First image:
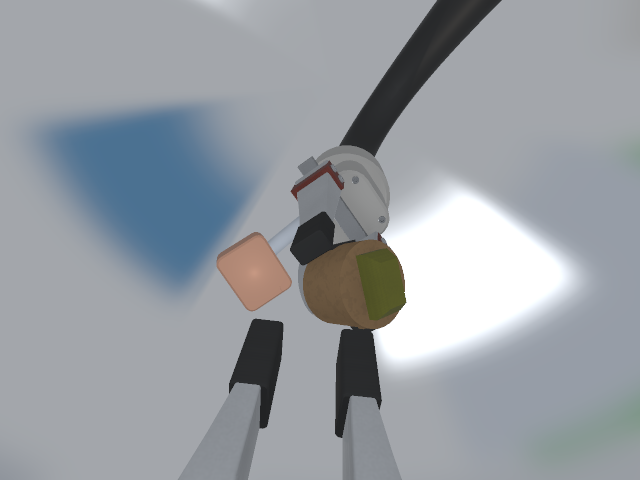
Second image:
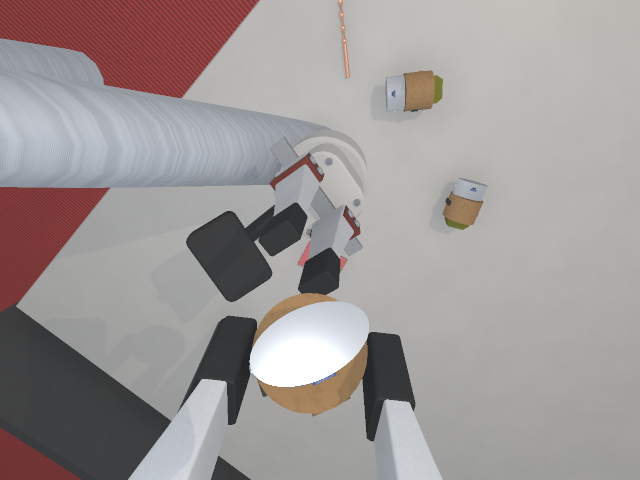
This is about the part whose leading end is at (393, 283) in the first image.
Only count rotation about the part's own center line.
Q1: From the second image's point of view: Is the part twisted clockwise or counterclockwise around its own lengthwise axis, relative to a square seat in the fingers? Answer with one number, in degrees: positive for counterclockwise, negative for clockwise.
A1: 29

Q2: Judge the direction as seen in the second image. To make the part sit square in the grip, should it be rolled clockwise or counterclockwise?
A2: Clockwise

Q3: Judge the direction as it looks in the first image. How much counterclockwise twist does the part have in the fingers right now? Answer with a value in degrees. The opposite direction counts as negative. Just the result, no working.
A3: -29
